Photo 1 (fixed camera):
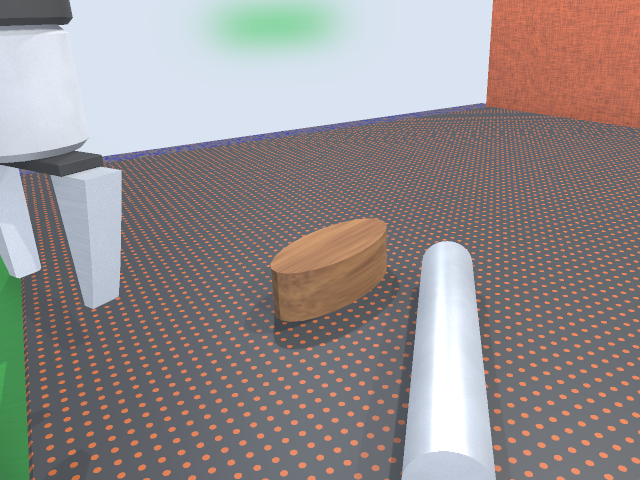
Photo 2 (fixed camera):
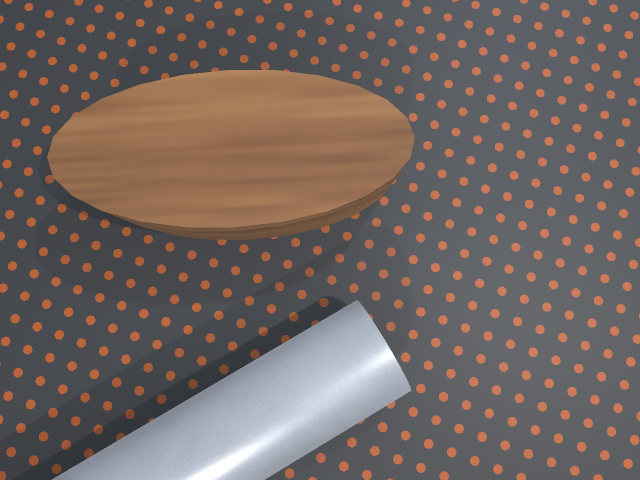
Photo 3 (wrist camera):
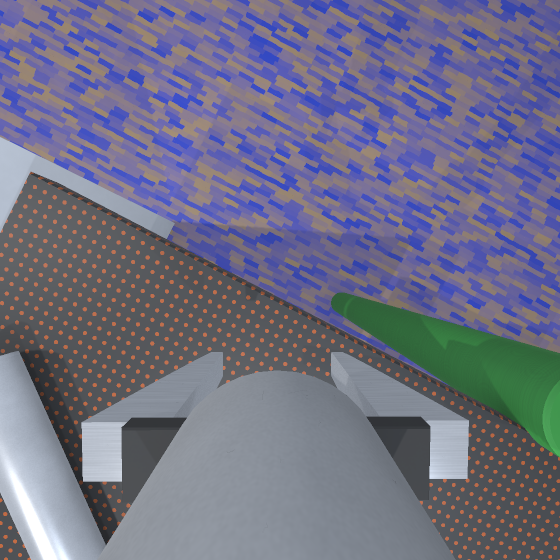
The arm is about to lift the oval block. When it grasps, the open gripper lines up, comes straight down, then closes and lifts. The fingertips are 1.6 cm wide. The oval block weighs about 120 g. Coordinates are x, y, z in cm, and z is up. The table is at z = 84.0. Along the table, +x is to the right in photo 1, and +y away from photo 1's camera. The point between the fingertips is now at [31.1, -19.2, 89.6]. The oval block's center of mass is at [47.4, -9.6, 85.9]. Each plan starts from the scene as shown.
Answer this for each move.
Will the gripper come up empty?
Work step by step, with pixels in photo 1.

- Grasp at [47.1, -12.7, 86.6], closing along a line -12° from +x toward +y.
Open fingertips: [282, 271] and [380, 276]
Their height above the table: 2.6 cm
Way in: a finger hits the oval block at [274, 257].
Answer: Yes.

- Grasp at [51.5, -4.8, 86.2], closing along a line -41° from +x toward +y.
Open fingertips: [346, 228] and [414, 246]
Their height above the table: 2.2 cm
Way in: clear.
The fingers overlap it by 1.6 cm from their tips.
They meet a corner or a slope.
That's too steep for friction to hold.
Answer: Yes.

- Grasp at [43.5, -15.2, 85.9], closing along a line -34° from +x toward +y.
Open fingertips: [239, 289] and [321, 314]
Their height above the table: 1.9 cm
Way in: clear.
The fingers overlap it by 1.8 cm from their tips.
They only catch its edge, so the first finger pushes it aside.
Answer: Yes.

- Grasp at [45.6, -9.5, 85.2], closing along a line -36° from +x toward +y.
Open fingertips: [275, 264] and [348, 284]
Their height above the table: 1.2 cm
Way in: a finger hits the oval block at [349, 257].
Answer: Yes.

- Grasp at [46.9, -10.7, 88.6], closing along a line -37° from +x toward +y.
Open fingertips: [288, 229] and [367, 247]
Their height above the table: 4.6 cm
Way in: clear.
Between the pads: nothing. They close 0.9 cm short of it.
Answer: Yes.
